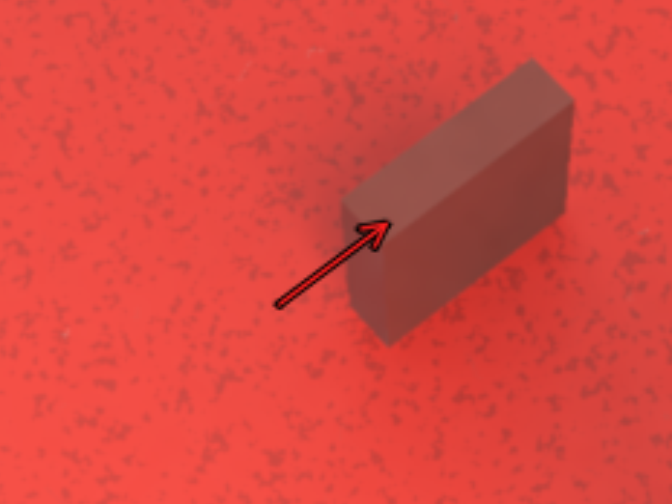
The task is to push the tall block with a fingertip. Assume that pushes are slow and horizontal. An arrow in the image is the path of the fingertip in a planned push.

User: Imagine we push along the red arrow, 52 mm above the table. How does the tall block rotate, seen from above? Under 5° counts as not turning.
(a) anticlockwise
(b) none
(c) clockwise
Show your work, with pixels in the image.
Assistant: The push goes from (278, 304) to (385, 224).
In the image, it goes mostly right.
The center of mass is at (458, 206). Projected to the push's height, it's at (458, 172).
The push's line passes through the center of mass.
Pushing right, through the center of mass, slides it with almost no turn.
Answer: b
